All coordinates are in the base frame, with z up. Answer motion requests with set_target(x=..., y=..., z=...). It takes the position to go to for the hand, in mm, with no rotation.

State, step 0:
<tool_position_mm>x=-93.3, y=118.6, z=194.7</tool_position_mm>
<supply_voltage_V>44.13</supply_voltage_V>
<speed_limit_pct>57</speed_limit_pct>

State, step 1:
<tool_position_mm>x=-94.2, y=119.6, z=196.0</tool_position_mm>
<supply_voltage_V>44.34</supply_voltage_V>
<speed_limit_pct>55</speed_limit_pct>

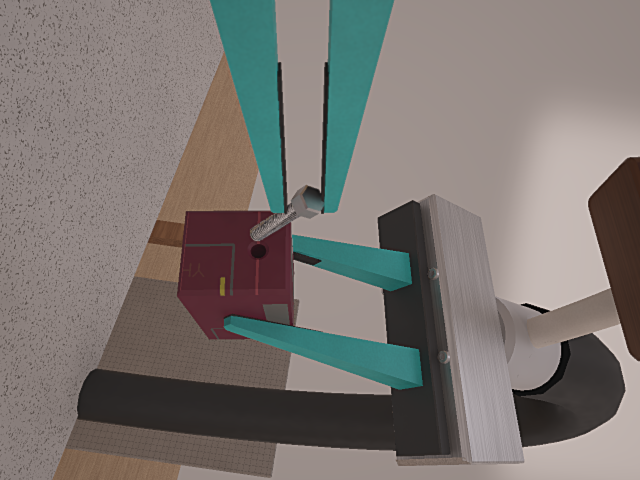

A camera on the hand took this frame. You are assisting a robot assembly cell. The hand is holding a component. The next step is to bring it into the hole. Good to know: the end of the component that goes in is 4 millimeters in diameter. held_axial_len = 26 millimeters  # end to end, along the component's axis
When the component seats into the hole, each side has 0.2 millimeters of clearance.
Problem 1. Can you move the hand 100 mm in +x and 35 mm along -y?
set_target(x=5.8, y=84.6, z=196.0)
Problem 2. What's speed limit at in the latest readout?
55%
